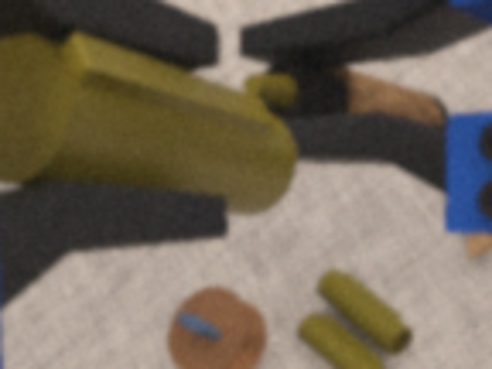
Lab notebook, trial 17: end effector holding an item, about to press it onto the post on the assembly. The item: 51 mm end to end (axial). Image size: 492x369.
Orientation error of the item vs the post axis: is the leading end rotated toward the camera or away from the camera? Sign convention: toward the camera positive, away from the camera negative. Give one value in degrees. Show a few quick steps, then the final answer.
If it were straight, the item would be seen about 34° from end-on
It's seen about 30° from end-on
Its rear end leans 34 - 30 = 4° toward the camera, so its leading end points away from the camera
Final answer: -4
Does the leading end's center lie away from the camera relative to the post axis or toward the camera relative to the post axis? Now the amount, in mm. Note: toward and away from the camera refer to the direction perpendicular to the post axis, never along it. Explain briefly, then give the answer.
Leading end at (250, 163), post at (251, 84)
Gap along the axis ≈ 16.9 mm
Pushed straight on, it lands at (308, 172)
Its miss has a component of 73.8 px toward the camera
Scale that way ≈ 5.18 px/mm
Offset = 73.8 / 5.18 = 14.2 mm
Final answer: 14.2 mm toward
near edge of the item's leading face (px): (295, 174)
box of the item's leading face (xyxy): [205, 110, 297, 216]
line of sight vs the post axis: 35°
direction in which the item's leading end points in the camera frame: [0.52, -0.02, 0.85]
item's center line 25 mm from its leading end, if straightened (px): (140, 147)
